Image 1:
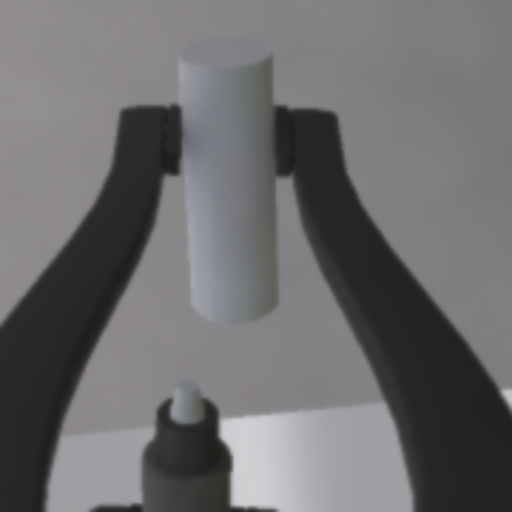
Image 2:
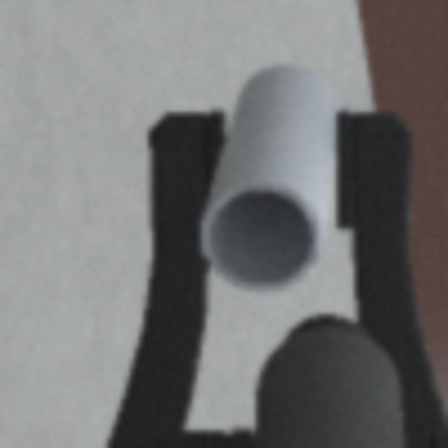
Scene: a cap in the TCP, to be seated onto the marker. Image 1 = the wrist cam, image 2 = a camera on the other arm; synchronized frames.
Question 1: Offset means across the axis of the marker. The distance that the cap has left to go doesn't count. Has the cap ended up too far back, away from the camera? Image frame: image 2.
No
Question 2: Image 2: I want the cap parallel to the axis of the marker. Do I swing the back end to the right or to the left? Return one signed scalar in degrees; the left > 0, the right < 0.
3.6
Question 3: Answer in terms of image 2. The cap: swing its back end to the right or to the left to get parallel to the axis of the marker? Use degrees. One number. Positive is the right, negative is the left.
-3.6
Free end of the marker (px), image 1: [188, 385]
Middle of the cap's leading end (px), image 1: [235, 301]
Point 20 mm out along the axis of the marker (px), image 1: [189, 271]
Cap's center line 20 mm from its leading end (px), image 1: [230, 185]
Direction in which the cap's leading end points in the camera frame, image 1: [0.04, 0.94, 0.35]
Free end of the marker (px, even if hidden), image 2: [326, 335]
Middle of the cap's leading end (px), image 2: [261, 238]
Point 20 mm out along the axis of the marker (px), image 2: [324, 260]
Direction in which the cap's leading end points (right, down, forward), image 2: [-0.06, 0.44, -0.90]
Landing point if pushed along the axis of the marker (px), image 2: [259, 278]
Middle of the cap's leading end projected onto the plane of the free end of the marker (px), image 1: [233, 362]
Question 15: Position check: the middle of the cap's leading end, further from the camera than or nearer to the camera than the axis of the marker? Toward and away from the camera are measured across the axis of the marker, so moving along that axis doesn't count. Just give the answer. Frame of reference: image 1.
Further
